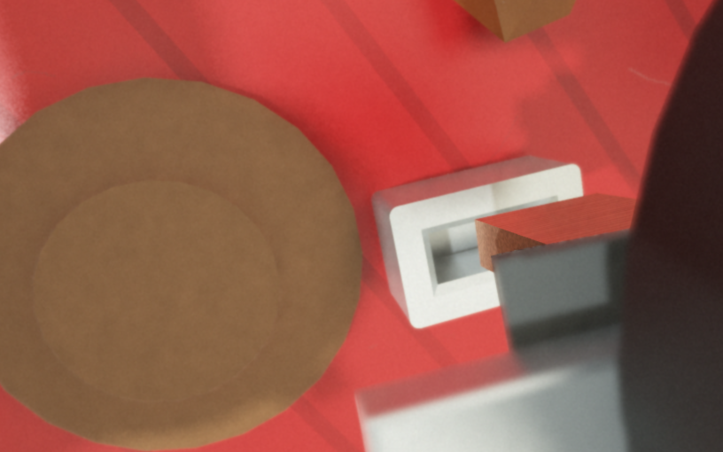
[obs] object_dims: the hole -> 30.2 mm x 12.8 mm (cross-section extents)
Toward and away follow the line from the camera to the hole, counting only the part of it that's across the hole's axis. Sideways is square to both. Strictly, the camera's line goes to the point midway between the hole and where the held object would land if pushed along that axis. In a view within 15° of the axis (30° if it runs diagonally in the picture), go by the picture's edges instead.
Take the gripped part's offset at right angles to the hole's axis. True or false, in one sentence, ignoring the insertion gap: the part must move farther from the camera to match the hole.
True, it must move farther from the camera.
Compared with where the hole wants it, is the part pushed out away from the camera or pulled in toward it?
Pulled in
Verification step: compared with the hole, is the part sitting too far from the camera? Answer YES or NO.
NO
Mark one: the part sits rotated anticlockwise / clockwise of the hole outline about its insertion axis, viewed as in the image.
clockwise
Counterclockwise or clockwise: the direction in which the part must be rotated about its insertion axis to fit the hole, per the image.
counterclockwise
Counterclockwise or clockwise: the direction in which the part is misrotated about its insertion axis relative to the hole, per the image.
clockwise
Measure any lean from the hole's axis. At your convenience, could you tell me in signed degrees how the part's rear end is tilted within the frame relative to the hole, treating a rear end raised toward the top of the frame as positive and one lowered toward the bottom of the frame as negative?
+4°
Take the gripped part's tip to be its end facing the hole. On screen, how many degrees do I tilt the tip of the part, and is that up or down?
4°, up
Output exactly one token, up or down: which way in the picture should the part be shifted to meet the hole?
down
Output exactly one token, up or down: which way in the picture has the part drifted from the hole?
up
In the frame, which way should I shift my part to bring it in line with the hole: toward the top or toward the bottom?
bottom
